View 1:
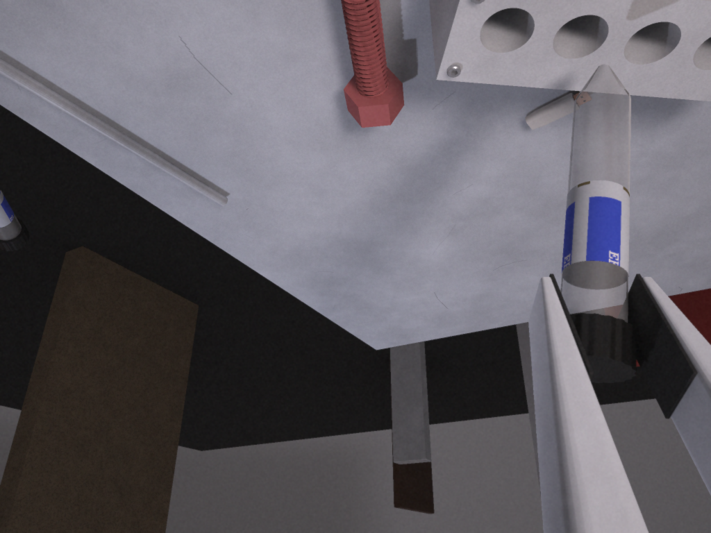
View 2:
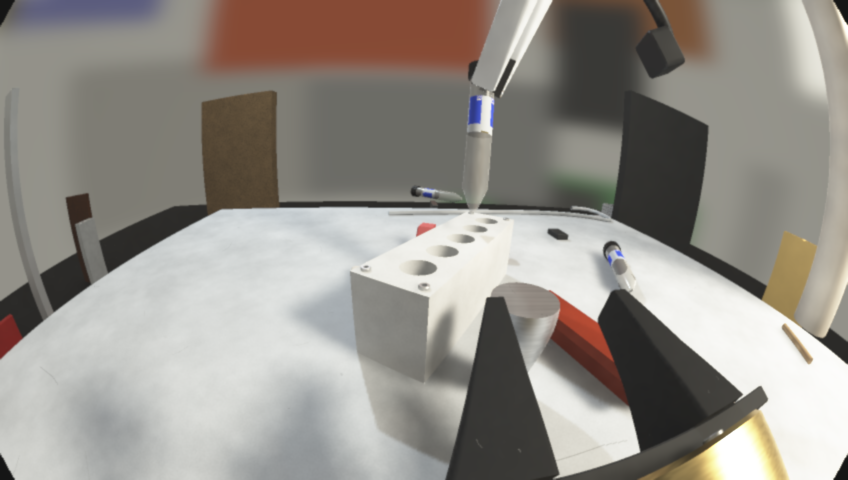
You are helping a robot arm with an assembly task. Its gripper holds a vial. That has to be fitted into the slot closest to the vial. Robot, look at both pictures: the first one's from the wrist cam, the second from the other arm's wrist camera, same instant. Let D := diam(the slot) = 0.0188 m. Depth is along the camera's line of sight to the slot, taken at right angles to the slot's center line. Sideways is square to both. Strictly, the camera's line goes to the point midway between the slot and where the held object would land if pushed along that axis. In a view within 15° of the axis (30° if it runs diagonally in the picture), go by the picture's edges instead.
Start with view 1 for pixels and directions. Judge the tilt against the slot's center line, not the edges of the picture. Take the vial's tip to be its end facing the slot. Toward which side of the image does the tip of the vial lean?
Right
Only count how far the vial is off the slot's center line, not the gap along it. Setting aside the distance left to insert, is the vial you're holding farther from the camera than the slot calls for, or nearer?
Farther
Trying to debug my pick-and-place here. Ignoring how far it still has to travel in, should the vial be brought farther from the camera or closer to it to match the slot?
Closer
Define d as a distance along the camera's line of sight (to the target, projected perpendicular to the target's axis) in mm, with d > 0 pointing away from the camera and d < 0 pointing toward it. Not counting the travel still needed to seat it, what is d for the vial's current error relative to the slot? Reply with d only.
4.4
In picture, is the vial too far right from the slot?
Yes
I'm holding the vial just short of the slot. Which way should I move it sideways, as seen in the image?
Left.
